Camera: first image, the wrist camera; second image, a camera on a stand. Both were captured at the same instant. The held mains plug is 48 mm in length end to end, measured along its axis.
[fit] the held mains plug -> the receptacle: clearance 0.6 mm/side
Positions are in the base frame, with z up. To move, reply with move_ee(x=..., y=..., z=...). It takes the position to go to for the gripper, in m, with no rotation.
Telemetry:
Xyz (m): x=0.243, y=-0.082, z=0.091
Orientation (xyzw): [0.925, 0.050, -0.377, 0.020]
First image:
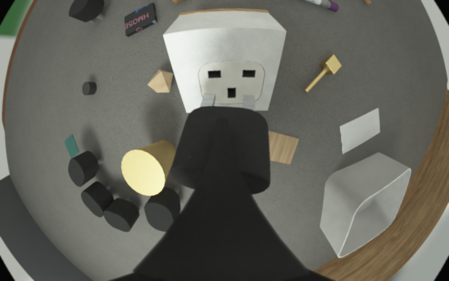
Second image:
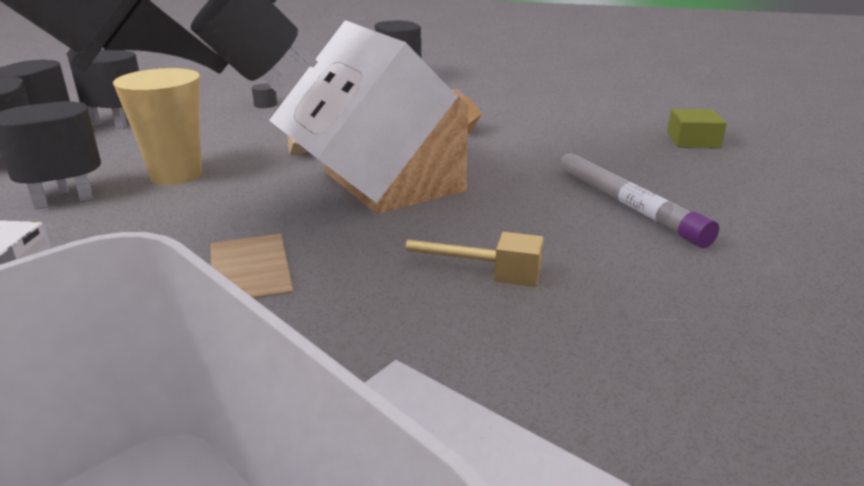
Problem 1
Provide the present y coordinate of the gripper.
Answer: -0.082
